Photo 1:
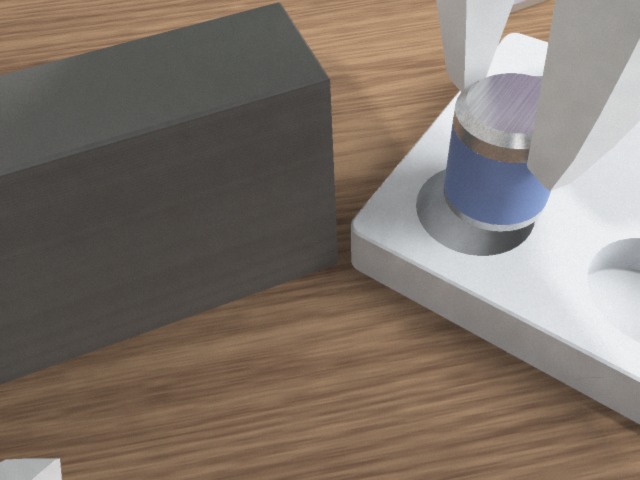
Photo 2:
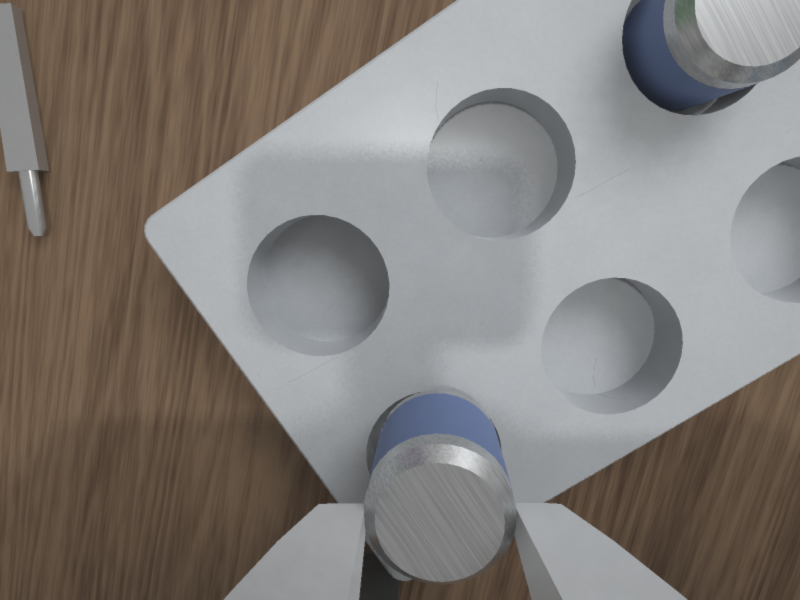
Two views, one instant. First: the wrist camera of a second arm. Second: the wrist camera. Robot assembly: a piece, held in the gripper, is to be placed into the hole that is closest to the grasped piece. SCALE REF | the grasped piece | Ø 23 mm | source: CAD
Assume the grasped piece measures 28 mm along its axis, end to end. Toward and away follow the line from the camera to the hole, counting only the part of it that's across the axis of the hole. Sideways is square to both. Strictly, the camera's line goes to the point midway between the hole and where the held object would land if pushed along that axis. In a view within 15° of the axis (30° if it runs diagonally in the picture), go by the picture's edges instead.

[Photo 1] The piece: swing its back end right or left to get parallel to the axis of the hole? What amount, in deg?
right, 2°
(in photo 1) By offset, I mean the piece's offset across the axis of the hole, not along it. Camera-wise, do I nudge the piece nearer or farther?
nearer
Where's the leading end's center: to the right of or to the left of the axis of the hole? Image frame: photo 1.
right
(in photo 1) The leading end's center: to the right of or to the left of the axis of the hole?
right
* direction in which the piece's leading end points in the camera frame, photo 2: [0.07, -0.17, 0.98]
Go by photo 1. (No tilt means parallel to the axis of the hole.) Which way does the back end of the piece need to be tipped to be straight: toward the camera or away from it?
The back end needs to be tipped toward the camera.
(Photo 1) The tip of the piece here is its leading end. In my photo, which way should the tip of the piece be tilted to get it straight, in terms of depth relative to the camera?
Away from the camera
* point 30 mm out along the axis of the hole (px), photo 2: (444, 548)
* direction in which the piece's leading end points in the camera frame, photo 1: [0.07, 0.63, 0.77]
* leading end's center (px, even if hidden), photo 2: (438, 441)
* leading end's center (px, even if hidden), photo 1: (492, 199)
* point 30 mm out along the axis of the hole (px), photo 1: (501, 109)
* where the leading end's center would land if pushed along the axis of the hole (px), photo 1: (491, 204)
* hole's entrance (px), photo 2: (433, 455)
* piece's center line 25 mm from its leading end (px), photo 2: (439, 512)
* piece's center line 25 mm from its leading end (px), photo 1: (513, 113)
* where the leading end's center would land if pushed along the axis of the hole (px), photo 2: (437, 437)
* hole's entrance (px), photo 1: (474, 207)
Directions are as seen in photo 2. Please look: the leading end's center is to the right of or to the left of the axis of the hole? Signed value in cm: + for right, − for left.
0.12
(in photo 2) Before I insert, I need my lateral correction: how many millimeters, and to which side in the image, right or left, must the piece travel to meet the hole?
1.2 mm, left
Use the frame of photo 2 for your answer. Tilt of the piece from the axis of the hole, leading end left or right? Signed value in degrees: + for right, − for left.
3
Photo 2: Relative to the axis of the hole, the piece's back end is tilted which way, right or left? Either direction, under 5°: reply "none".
none
